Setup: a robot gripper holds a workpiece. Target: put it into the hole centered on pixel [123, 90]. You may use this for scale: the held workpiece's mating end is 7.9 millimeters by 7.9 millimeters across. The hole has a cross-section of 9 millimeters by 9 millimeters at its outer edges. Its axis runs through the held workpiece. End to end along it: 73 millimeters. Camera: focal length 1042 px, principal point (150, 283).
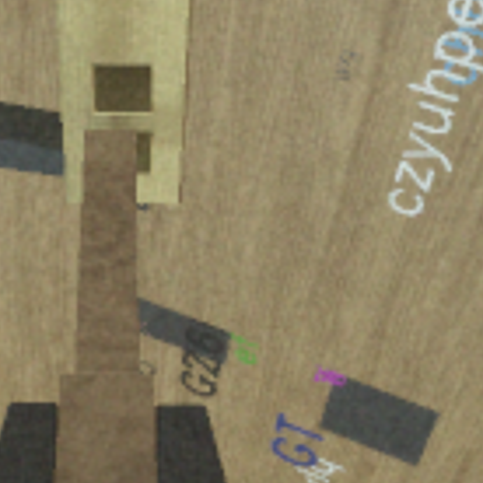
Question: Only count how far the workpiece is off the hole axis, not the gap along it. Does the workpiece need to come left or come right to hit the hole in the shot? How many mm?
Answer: Right, 2.0 mm
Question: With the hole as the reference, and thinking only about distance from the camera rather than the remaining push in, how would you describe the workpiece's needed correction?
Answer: Closer to the camera
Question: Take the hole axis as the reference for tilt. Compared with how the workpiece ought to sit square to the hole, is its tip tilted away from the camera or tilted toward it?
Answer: Away from the camera
